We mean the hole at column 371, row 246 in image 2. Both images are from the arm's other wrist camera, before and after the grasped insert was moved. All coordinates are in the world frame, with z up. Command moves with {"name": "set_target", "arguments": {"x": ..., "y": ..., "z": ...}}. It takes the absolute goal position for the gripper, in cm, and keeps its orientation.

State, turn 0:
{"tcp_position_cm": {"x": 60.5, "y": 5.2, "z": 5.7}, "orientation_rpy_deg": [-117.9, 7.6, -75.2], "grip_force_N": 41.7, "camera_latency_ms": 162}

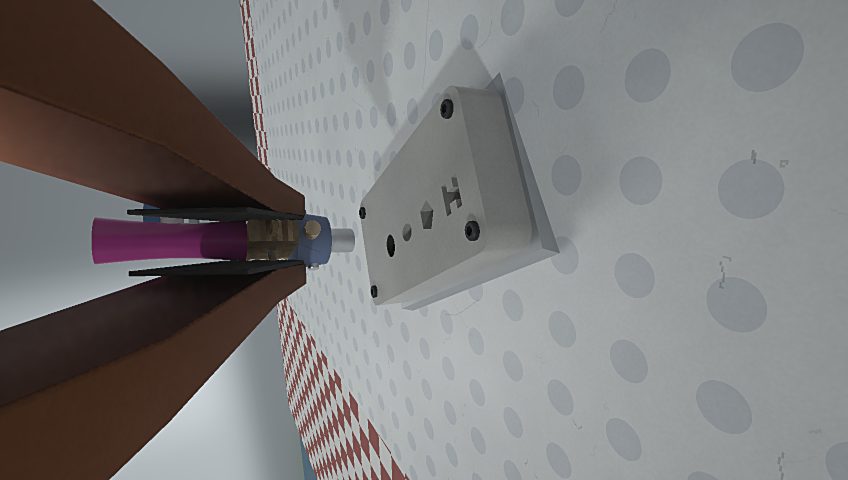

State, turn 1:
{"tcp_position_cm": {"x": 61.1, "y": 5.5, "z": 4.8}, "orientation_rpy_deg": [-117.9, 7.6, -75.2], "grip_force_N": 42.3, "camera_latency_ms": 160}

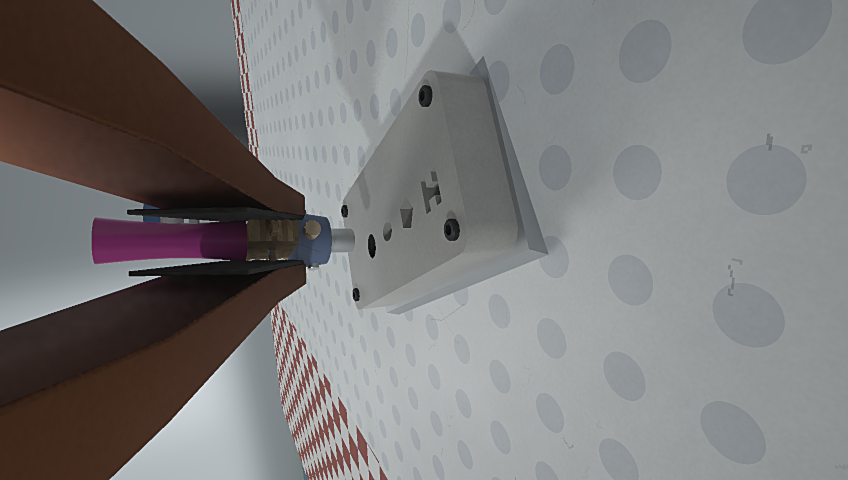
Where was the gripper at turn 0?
{"x": 60.5, "y": 5.2, "z": 5.7}
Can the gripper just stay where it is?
{"name": "set_target", "arguments": {"x": 61.1, "y": 5.5, "z": 4.8}}
